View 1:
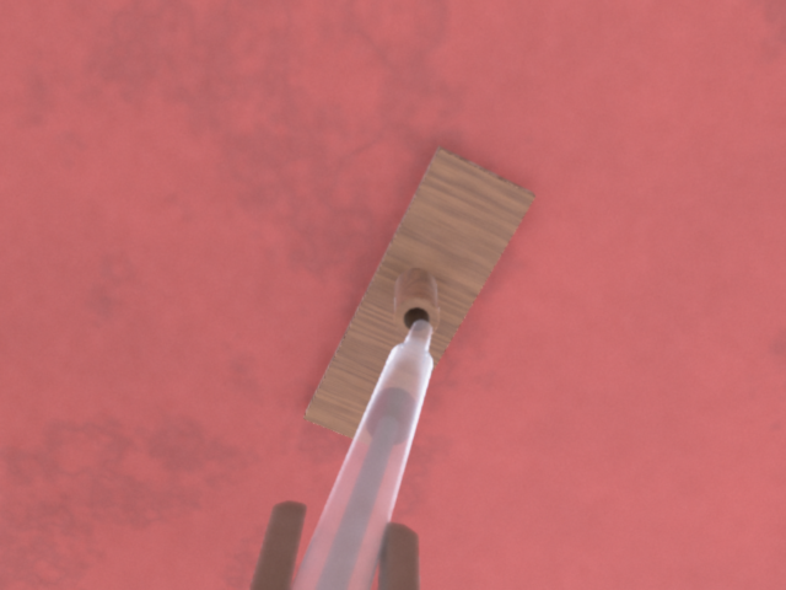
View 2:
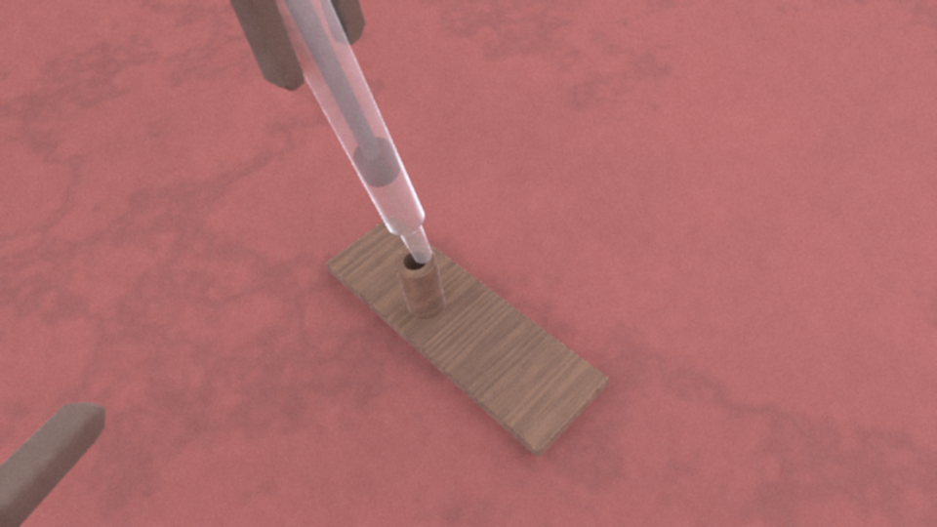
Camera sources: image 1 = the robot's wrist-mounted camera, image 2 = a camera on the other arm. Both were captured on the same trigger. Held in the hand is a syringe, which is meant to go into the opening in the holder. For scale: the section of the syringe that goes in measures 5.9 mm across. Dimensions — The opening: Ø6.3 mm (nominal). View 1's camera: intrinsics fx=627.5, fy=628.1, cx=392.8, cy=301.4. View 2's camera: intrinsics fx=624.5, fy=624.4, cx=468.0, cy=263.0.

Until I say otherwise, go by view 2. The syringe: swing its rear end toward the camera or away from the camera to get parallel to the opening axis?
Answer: Away
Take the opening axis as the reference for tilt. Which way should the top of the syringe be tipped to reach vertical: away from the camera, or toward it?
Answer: away
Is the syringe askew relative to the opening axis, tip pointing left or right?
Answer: Right
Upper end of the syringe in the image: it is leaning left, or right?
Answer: left
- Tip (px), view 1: (422, 329)
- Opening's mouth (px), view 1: (416, 319)
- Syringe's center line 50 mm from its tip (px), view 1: (378, 455)
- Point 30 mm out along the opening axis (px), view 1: (418, 388)
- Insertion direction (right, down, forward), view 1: [0.02, -0.41, 0.91]
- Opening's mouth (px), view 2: (415, 260)
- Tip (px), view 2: (423, 255)
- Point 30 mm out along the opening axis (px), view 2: (393, 176)
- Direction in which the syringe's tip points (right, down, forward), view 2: [0.19, 0.50, 0.85]
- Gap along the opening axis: 1.2 mm
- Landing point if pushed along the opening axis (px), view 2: (424, 258)
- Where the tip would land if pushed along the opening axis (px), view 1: (421, 327)
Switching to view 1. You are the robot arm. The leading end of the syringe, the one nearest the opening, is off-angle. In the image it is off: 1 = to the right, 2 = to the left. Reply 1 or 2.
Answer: 1
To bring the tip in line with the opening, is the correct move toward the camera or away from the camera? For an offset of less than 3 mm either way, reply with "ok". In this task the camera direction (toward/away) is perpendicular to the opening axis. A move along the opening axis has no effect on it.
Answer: ok
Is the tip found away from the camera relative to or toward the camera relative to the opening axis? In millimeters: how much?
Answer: Away, 2.1 mm
